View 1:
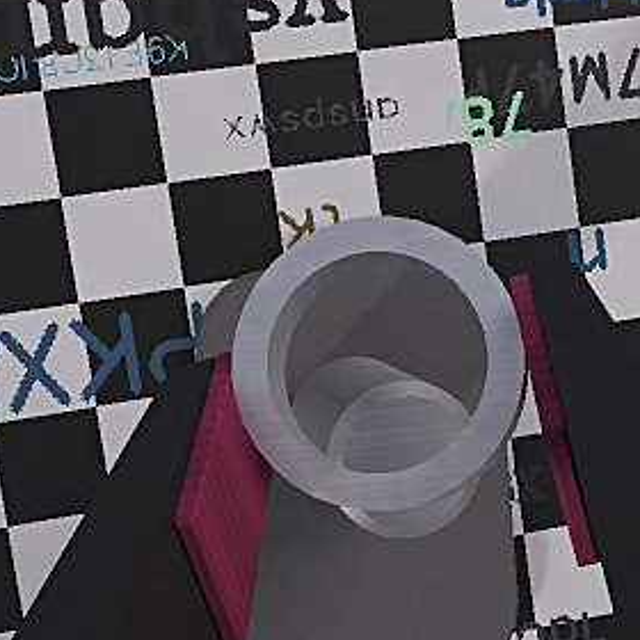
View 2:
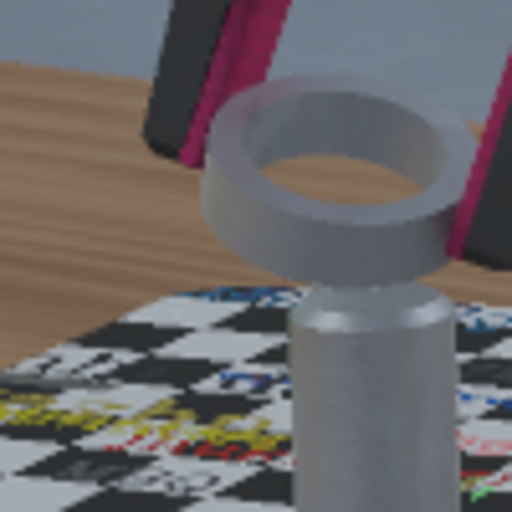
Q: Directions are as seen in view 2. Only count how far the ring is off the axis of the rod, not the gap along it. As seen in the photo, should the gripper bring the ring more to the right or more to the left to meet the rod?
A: It should bring it more to the right.
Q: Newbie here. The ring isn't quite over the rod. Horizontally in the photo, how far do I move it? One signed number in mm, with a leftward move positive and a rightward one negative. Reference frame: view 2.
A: -3.7 mm
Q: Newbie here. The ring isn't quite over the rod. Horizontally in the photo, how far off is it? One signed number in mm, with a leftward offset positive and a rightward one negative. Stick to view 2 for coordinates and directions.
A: +3.7 mm
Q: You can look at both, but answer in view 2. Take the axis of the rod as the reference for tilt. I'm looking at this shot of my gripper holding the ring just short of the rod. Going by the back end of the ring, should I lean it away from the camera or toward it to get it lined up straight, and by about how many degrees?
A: Away from the camera, 21°
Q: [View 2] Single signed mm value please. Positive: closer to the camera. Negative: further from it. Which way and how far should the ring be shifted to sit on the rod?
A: -13.2
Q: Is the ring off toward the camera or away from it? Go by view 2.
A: toward
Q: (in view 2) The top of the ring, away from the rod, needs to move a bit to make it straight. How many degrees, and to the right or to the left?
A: 8° to the left
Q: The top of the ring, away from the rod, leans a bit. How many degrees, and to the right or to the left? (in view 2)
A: 8° to the right
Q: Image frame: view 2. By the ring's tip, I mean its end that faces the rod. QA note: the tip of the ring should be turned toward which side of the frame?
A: Right
